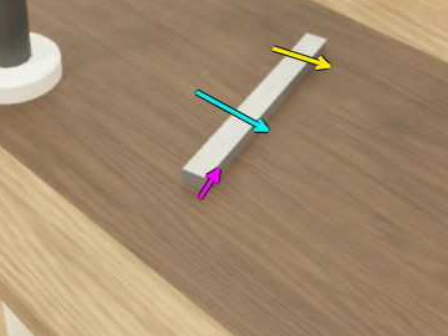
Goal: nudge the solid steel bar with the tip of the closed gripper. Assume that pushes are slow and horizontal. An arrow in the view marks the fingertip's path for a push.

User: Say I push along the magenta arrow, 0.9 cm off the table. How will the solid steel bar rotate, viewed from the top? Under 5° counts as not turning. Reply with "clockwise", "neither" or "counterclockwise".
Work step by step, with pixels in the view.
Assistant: The push goes from (200, 197) to (217, 170).
In the view, it goes mostly up.
The center of mass is at (262, 102).
The push's line passes through the center of mass.
Pushing up, through the center of mass, slides it with almost no turn.
Answer: neither
